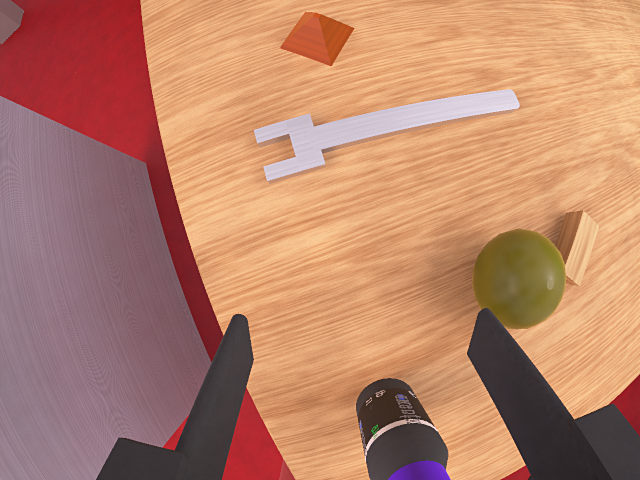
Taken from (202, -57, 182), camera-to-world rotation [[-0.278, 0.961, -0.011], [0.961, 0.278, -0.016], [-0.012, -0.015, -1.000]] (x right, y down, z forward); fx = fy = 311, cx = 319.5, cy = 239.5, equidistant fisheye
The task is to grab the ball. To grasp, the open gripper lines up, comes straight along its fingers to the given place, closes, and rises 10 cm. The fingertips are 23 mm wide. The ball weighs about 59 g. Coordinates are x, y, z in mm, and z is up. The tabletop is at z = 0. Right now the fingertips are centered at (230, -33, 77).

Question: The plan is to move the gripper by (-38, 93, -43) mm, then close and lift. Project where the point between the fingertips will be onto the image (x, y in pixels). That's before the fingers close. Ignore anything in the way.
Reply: (527, 284)

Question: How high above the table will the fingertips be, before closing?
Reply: 33 mm

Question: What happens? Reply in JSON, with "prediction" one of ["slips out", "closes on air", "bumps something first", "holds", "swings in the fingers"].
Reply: {"prediction": "holds"}

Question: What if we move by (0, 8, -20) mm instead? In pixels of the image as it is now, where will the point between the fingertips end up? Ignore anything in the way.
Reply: (377, 329)

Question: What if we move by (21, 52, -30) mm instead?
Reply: (443, 383)

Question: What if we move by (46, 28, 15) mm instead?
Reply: (403, 475)

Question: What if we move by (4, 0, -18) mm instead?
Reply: (357, 335)

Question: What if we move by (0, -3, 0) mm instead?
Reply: (359, 337)

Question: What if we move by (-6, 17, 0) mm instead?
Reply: (415, 335)

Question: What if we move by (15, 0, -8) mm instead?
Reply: (350, 367)
